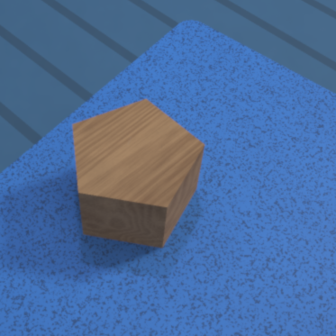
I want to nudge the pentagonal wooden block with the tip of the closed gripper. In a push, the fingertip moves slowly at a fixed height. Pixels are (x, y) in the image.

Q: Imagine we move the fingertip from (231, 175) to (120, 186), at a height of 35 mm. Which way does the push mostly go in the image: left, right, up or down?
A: left

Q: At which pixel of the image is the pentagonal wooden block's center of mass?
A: (133, 174)

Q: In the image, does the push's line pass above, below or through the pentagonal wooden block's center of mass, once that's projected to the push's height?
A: Below it

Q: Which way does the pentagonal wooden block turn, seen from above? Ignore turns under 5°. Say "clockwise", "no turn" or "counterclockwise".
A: clockwise
